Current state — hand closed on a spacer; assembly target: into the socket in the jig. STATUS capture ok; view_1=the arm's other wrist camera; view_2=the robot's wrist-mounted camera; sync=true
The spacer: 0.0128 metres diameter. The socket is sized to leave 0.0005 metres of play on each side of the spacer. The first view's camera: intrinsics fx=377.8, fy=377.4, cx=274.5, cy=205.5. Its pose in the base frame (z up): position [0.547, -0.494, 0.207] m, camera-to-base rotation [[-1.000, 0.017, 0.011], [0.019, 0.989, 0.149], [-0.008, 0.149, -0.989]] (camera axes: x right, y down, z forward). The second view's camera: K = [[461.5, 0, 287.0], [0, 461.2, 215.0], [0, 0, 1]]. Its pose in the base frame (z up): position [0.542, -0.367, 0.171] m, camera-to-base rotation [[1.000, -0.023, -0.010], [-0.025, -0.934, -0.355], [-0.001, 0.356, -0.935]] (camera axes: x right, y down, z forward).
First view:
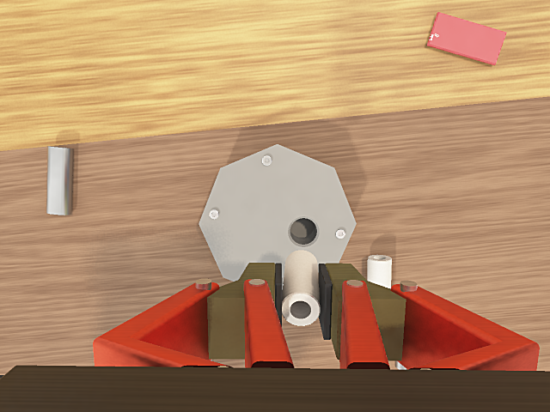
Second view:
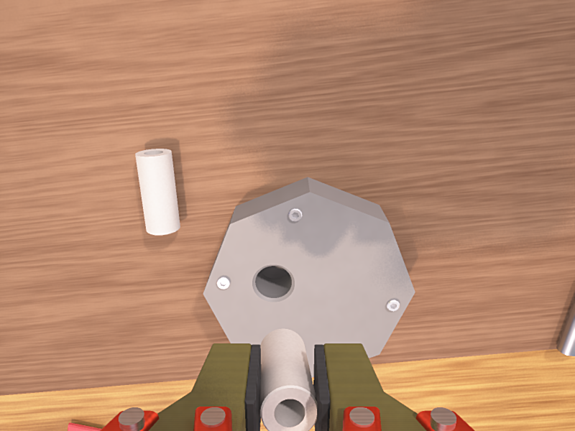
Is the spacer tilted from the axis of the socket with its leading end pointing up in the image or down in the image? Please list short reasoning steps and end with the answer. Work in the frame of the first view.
Leading end at [301, 264]
30 mm back along its center line: [300, 309]
If it were straight, that would be at [307, 293]
The difference has a component of 17.0 px down in the image
At about 2.99 px/mm, that's 17.0 / 2.99 = 5.7 mm
Its tail end leans asin(5.7 / 30) = 11° that way, so its leading end points up in the image
Final answer: Up
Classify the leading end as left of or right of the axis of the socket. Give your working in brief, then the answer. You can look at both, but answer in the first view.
Leading end at [301, 264], socket at [303, 231]
Gap along the axis ≈ 44.2 mm
Pushed straight in, it lands at [296, 238]
Its miss has a component of 7.5 px left
Scale that way ≈ 1.96 px/mm
Offset = 7.5 / 1.96 = 3.8 mm
Final answer: Left
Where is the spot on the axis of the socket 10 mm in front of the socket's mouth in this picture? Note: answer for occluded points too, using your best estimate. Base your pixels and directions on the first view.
[305, 236]
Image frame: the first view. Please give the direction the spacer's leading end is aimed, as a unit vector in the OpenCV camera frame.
[0.07, -0.33, 0.94]
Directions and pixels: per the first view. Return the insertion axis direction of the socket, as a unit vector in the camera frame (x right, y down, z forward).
[0.01, -0.15, 0.99]
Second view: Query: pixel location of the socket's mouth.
[273, 283]
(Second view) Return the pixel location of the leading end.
[282, 350]
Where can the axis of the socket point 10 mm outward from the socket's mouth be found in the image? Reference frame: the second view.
[272, 297]
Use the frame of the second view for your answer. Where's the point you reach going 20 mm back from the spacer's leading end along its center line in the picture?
[286, 388]
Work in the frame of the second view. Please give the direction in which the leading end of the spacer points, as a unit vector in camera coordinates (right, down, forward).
[-0.06, -0.17, 0.98]
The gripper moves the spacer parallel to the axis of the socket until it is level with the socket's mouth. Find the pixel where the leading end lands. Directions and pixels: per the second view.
[283, 275]
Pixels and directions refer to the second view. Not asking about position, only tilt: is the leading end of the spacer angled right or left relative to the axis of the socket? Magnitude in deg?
3 deg left
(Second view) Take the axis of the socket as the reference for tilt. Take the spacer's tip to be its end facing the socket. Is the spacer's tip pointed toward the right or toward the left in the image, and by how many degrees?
Toward the left, 3°
